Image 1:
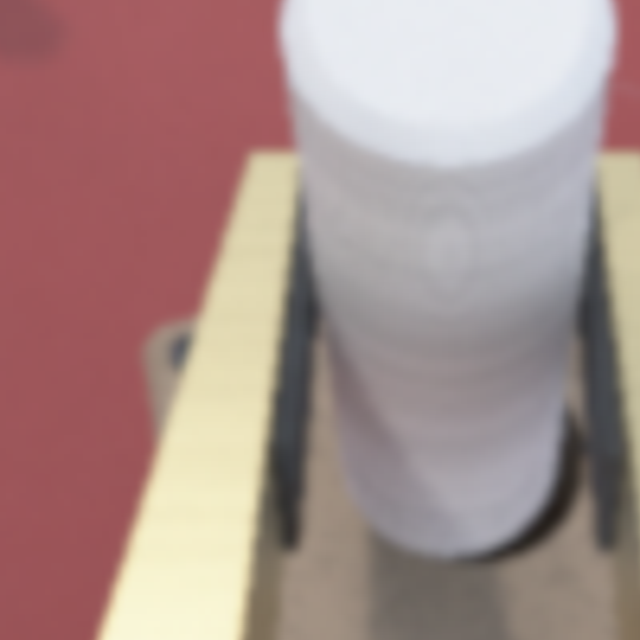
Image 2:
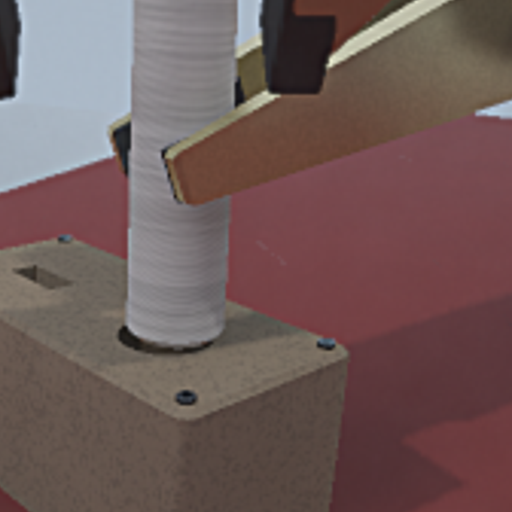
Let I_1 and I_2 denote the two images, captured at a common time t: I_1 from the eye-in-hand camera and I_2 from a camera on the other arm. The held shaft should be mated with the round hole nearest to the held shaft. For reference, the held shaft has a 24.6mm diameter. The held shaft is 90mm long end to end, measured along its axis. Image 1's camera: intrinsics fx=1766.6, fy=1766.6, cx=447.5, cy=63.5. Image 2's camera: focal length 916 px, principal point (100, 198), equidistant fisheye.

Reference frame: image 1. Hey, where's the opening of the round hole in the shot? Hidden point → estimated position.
(479, 457)
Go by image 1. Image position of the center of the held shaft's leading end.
(447, 456)
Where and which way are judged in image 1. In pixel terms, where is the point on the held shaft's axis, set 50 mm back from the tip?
(447, 257)
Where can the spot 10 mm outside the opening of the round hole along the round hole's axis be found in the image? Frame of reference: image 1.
(480, 424)
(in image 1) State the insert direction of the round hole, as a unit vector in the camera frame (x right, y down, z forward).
[0.00, 0.55, 0.83]
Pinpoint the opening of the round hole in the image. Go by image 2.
(165, 335)
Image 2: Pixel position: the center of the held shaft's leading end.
(174, 332)
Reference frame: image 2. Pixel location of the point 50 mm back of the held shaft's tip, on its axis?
(181, 137)
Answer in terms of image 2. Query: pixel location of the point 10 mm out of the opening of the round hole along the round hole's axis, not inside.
(166, 299)
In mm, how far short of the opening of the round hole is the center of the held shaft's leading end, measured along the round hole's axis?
2 mm
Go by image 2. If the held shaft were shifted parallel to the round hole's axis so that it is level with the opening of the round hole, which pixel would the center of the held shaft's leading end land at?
(174, 340)
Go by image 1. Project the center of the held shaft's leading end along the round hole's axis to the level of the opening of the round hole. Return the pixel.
(447, 463)
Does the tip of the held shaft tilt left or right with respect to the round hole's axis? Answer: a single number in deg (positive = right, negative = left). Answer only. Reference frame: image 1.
0
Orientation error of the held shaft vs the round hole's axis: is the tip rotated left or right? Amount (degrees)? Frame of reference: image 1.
0 degrees
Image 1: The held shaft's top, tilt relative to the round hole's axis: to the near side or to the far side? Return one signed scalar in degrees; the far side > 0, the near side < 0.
0
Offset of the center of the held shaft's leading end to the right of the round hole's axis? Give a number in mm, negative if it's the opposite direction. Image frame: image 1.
-4
